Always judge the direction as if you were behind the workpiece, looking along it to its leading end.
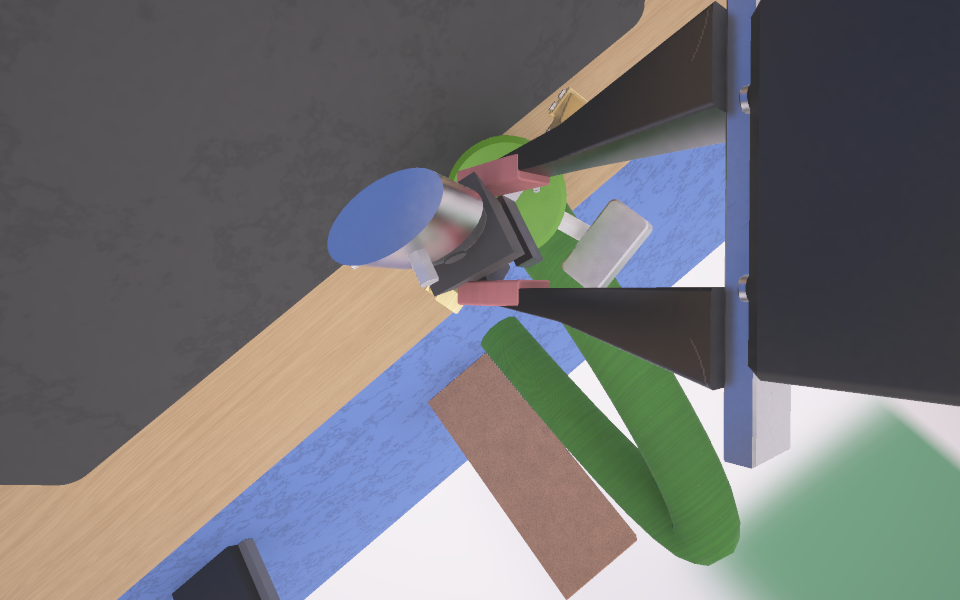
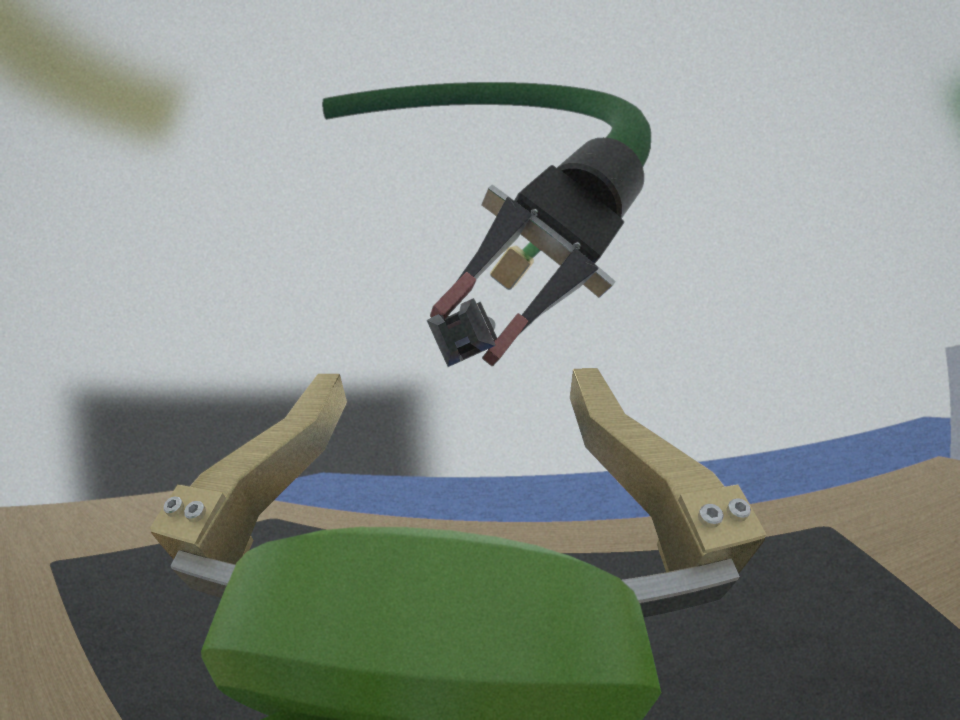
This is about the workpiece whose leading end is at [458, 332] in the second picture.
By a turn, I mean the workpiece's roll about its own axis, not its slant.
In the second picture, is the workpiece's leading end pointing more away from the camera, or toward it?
toward
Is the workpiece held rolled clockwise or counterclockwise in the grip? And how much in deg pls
27° counterclockwise
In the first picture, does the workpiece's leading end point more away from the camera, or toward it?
away
